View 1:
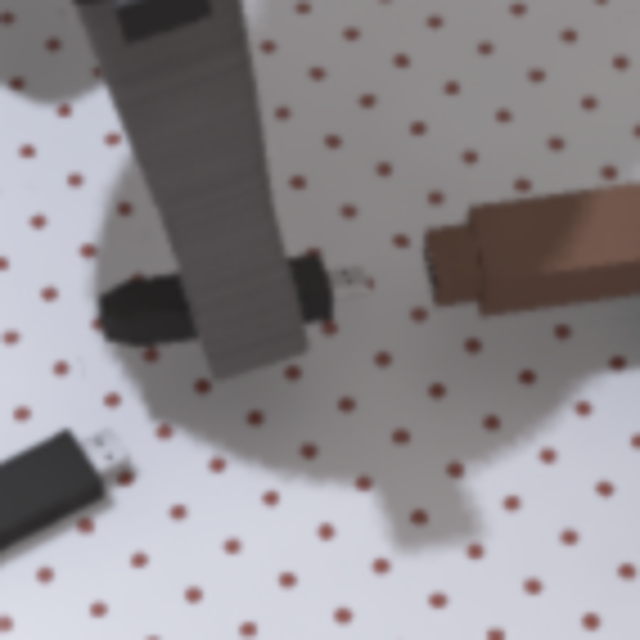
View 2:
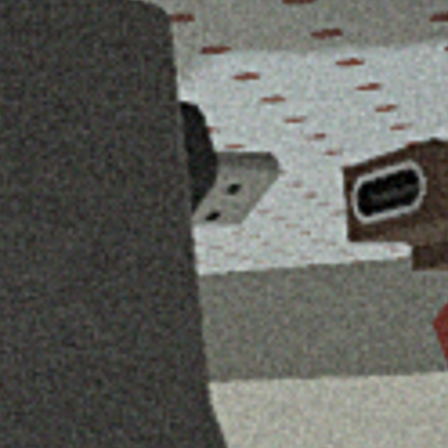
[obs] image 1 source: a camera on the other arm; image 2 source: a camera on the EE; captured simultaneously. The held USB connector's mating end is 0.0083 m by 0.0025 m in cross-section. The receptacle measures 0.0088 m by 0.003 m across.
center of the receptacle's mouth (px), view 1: (430, 268)
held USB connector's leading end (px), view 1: (365, 280)
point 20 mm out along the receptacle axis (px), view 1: (320, 284)
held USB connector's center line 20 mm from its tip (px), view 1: (255, 296)
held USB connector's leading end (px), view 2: (256, 190)
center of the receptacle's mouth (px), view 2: (387, 192)
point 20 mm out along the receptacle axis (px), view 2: (168, 182)
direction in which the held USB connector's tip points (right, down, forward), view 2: [0.91, 0.07, 0.41]
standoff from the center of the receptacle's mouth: 11.9 mm
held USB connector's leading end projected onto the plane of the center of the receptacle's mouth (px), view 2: (382, 196)
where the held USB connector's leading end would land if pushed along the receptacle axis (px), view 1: (431, 271)
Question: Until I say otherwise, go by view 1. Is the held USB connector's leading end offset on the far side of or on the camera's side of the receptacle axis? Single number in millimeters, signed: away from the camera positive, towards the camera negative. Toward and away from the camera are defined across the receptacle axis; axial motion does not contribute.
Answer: -0.6
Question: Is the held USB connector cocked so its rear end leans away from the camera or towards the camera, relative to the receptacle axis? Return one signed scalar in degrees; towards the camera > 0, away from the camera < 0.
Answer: 0.2
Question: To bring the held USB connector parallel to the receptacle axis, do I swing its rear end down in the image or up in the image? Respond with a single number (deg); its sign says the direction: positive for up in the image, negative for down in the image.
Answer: 0.0
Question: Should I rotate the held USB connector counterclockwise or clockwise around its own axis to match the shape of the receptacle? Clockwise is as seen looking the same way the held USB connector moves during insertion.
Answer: clockwise
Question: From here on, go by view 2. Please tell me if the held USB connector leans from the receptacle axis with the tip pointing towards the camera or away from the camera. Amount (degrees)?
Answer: 0.0°
